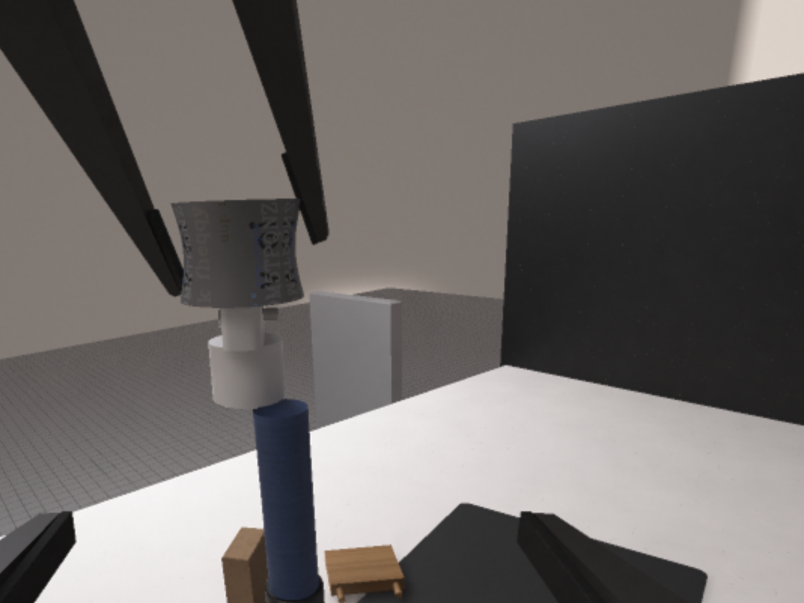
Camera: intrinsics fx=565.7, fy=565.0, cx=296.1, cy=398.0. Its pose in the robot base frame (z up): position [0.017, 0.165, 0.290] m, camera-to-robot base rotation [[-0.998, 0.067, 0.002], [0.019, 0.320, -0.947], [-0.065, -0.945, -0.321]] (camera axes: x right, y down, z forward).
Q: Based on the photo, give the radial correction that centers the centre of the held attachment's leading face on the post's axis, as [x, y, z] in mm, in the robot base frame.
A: [-9.7, 7.9, 0.0]
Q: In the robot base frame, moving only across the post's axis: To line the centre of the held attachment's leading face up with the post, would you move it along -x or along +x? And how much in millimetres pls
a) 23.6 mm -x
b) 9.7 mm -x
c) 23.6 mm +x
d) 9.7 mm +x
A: b
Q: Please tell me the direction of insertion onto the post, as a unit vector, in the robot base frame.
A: [0.00, 0.00, -1.00]
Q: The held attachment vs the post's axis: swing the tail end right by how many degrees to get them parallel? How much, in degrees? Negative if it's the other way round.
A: -2
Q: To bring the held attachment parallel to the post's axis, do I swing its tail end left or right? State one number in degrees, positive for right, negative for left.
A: -2
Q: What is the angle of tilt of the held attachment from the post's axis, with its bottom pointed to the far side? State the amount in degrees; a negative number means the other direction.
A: 0
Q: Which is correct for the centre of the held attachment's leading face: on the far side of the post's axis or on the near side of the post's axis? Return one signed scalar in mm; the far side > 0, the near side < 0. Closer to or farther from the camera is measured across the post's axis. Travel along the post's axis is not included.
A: 8.5
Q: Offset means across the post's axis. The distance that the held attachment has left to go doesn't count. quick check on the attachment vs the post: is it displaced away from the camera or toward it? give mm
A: away from the camera, 8.5 mm
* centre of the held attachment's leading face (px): (249, 397)
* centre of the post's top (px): (280, 407)
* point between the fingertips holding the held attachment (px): (249, 268)
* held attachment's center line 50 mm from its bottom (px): (238, 231)
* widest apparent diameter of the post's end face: 55 px
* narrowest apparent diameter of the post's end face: 19 px
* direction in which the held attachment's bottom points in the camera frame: [0.03, 0.95, 0.31]
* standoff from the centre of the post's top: 1.4 mm
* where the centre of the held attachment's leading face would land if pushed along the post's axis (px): (249, 401)
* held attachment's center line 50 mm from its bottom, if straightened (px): (233, 231)
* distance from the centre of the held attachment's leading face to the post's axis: 12.5 mm
